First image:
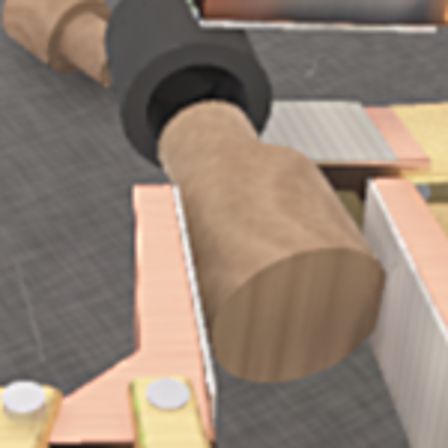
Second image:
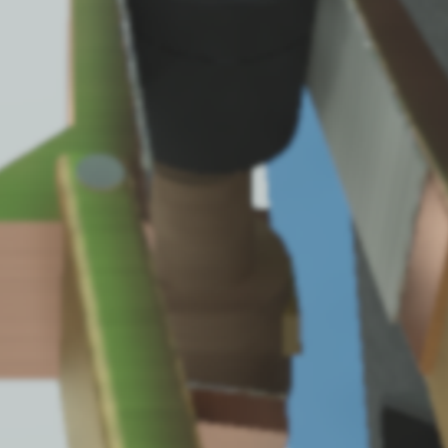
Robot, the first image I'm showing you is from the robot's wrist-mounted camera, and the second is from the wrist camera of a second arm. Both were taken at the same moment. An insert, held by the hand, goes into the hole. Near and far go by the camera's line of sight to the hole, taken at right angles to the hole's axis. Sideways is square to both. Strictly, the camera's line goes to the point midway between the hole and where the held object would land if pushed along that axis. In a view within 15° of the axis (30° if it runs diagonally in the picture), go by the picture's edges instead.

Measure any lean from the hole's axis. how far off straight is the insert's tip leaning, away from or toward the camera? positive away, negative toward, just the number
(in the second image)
+8°
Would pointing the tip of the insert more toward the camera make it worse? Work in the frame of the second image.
No
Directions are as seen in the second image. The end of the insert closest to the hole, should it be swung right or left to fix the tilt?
It should be swung right.
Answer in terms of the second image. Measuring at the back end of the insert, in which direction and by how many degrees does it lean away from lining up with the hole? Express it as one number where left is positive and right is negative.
-7°
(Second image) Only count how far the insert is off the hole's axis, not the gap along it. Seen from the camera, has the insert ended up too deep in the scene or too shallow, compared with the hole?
Too deep
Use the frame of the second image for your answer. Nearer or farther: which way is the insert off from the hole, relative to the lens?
Farther
